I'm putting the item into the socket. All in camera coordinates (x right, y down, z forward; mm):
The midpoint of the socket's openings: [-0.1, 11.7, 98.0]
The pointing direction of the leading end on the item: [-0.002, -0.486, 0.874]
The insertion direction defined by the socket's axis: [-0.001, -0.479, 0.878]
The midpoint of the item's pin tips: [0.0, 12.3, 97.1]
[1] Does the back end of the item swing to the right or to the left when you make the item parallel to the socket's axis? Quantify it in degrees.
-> 0 degrees

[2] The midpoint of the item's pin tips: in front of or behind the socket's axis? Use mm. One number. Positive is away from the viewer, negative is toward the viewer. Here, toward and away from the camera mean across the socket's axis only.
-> 0.1

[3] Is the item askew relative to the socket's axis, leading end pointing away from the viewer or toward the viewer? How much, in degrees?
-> 0 degrees
